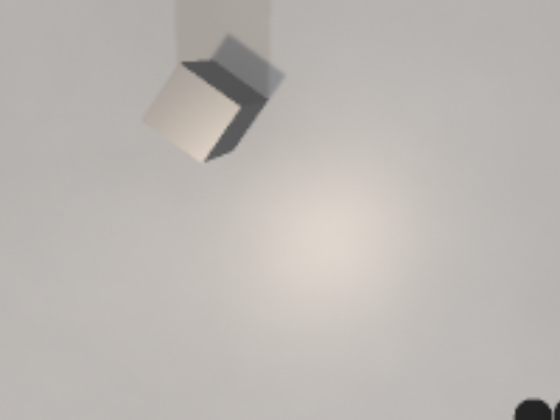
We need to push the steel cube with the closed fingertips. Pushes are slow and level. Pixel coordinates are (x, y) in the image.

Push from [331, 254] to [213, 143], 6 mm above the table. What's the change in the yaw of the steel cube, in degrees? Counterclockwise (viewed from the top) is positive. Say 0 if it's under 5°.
-28
